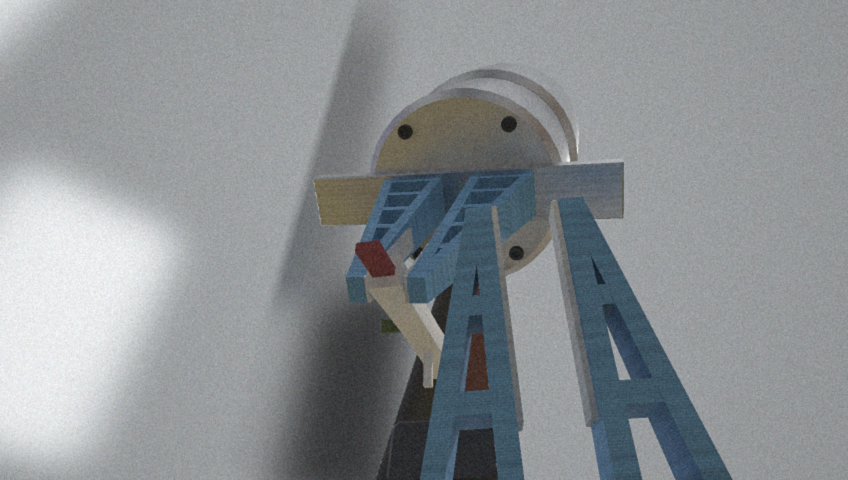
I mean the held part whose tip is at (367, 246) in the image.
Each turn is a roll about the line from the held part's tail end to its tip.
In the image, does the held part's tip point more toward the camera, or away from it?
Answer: toward

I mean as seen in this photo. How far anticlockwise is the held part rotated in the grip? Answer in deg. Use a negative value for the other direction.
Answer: 7

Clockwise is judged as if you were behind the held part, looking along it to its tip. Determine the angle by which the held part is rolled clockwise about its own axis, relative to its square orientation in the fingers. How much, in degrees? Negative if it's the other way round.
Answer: 7
